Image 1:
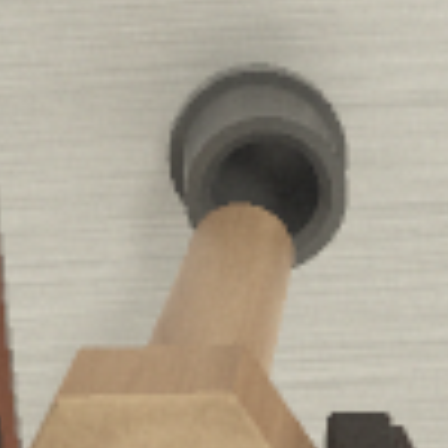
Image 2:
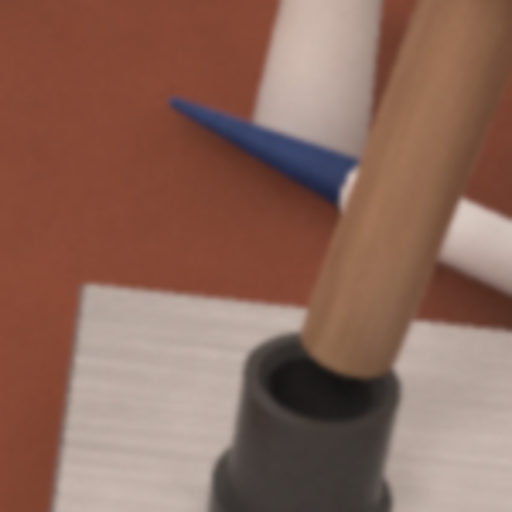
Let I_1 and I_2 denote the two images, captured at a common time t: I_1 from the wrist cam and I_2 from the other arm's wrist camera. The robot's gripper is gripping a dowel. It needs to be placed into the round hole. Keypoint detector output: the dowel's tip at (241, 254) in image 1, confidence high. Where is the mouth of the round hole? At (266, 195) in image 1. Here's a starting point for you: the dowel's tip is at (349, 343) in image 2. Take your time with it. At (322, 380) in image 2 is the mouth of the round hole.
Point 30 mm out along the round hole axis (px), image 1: (281, 266)
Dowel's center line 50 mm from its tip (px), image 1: (199, 390)
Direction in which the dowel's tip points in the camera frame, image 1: [0.13, -0.34, 0.93]
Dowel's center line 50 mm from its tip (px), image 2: (461, 44)
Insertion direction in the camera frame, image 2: [-0.07, 0.82, 0.56]
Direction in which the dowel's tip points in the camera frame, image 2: [-0.20, 0.79, 0.58]
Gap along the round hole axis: 1.1 mm
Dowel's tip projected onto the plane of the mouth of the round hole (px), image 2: (347, 349)
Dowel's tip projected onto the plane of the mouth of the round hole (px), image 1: (241, 251)
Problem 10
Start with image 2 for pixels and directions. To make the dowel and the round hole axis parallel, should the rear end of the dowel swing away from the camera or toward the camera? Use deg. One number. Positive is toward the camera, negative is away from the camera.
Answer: 0
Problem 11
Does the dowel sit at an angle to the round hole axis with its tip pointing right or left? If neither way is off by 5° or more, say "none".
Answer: Left
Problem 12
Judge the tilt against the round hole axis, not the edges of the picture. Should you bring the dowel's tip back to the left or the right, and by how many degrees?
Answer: The right, 8°
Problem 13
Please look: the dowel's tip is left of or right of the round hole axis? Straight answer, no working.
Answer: Right
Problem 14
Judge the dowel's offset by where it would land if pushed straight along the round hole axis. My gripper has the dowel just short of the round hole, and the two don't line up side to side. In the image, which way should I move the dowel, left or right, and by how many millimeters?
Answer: Left, 2.6 mm
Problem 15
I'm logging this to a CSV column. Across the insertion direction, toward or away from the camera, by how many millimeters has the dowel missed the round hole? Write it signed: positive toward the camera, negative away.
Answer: -8.0
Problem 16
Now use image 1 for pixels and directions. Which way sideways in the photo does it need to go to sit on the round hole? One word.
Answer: right
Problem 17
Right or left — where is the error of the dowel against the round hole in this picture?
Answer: Left
